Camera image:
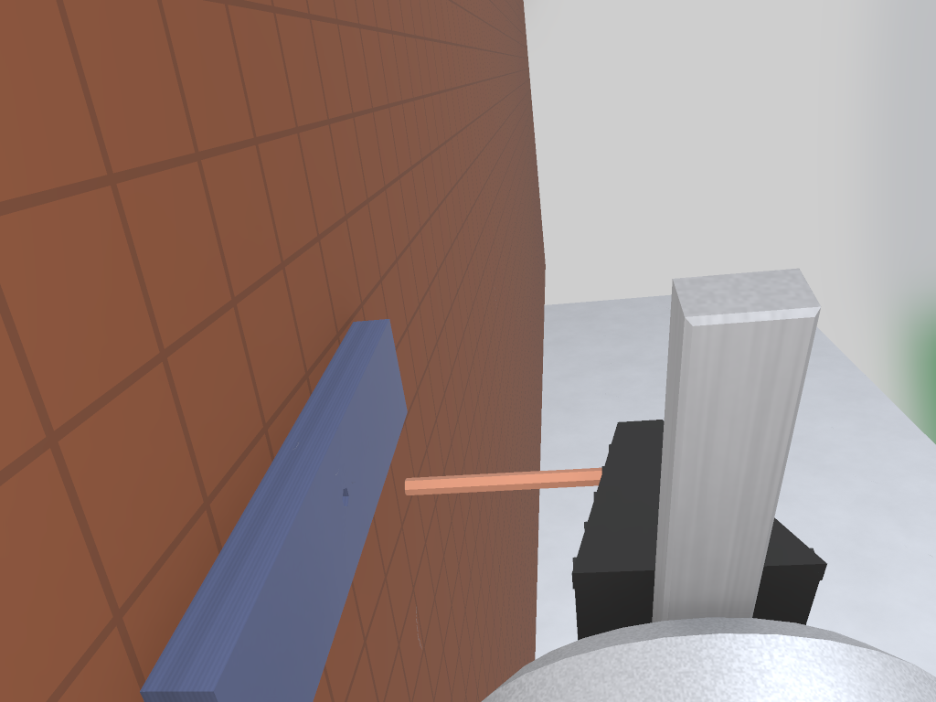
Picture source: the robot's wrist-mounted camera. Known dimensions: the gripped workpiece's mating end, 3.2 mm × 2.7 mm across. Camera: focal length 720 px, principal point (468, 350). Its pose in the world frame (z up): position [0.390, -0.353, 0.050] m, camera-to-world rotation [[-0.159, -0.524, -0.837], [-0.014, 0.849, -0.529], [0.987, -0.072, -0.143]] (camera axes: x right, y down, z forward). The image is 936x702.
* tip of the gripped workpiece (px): (405, 486)
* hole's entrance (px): (345, 497)
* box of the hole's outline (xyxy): [342, 487, 348, 507]
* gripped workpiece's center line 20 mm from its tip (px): (515, 481)
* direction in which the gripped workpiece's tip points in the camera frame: [-0.99, 0.07, 0.11]
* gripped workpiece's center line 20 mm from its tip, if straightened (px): (515, 481)
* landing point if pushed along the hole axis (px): (355, 489)
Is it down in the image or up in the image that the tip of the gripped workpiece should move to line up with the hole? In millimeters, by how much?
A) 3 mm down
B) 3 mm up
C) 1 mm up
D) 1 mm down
D
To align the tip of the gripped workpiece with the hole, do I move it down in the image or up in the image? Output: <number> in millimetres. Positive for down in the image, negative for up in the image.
1
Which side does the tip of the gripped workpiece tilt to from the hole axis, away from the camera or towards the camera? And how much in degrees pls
2° towards
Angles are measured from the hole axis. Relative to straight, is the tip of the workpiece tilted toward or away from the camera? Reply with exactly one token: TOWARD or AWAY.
TOWARD
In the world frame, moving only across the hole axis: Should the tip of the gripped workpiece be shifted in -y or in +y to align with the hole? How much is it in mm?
3 mm +y
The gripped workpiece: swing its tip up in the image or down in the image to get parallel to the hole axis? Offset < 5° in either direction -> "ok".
ok
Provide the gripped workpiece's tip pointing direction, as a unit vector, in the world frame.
[0.02, 0.02, -1.00]
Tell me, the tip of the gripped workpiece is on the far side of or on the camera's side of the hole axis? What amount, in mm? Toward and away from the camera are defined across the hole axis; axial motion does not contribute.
6 mm to the far side
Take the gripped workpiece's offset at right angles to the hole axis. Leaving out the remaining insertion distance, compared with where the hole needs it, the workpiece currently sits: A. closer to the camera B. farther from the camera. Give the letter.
B
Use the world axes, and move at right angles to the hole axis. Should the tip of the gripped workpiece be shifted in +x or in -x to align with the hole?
+x
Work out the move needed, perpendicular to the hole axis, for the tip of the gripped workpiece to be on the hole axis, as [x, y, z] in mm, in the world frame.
[5.0, 3.5, 0.0]
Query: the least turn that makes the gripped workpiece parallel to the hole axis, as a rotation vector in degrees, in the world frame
[-1, 1, 0]
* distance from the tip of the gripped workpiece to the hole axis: 6 mm
